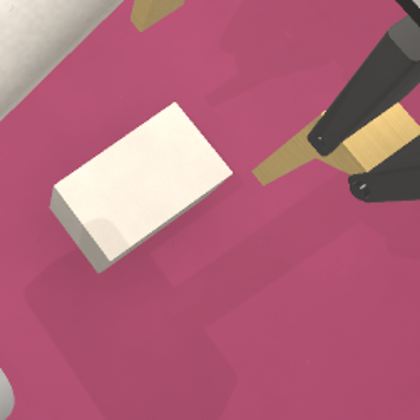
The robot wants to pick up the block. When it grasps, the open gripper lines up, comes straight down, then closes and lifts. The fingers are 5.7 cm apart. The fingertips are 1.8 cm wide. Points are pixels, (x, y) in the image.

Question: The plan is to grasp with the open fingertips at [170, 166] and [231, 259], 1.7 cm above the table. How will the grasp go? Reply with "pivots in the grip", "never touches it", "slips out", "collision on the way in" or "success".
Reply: collision on the way in
